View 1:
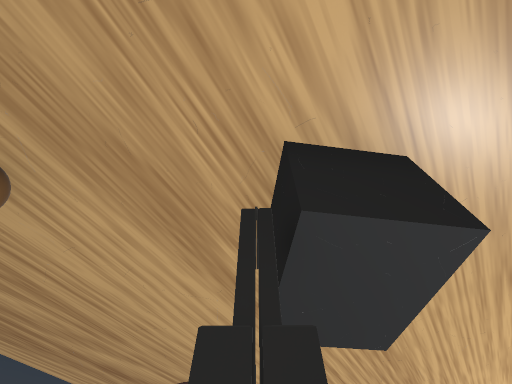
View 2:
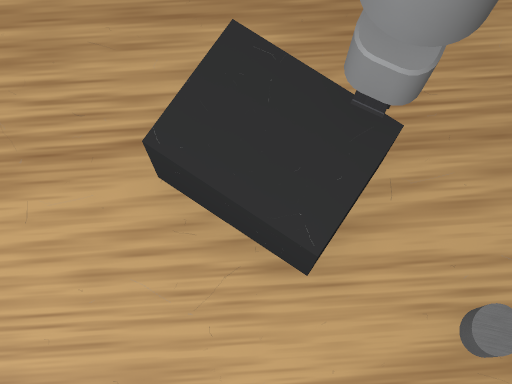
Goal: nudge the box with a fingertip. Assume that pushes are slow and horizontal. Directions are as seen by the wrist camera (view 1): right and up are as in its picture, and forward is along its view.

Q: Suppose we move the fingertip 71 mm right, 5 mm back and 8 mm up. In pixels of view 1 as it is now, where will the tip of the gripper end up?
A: (380, 209)

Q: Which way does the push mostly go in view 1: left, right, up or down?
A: right

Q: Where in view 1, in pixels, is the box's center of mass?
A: (336, 247)

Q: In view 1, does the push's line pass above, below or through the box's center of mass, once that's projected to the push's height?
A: Above it

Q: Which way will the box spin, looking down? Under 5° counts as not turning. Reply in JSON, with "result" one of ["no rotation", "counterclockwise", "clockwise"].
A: {"result": "clockwise"}
